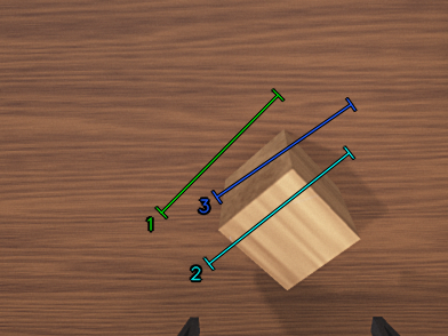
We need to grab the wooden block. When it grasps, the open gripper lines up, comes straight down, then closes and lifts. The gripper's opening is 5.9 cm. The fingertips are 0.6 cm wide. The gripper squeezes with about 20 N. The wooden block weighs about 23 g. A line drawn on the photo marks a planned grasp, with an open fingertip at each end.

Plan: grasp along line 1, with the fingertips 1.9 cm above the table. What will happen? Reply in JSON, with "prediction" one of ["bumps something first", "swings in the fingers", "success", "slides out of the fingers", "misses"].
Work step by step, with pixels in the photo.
Open fingertips: (161, 212) and (278, 95)
Way in: clear.
Between the pads: nothing. They close 1.0 cm to the side of it.
Answer: {"prediction": "misses"}
